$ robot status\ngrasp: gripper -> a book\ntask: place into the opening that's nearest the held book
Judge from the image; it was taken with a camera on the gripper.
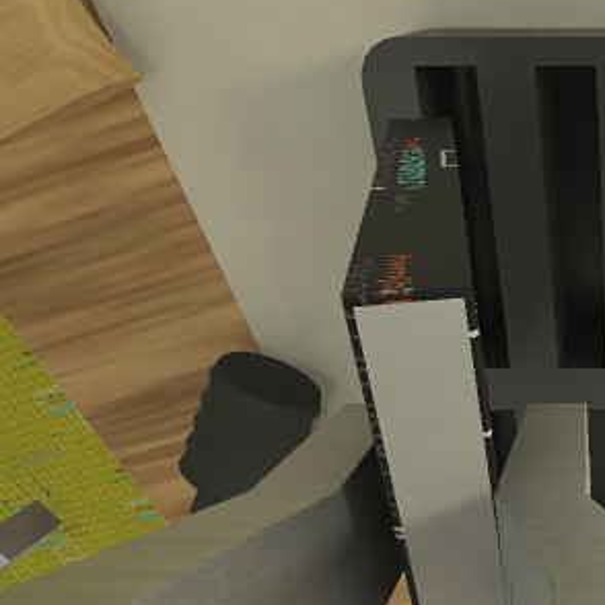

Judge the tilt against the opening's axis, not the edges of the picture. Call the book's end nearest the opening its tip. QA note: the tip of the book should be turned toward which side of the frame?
Right
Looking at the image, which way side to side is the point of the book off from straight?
Left
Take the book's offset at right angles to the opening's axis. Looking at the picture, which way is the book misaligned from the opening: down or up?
Down
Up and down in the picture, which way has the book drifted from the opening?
Down
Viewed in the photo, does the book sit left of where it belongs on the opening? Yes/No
Yes
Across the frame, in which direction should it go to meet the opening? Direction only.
right
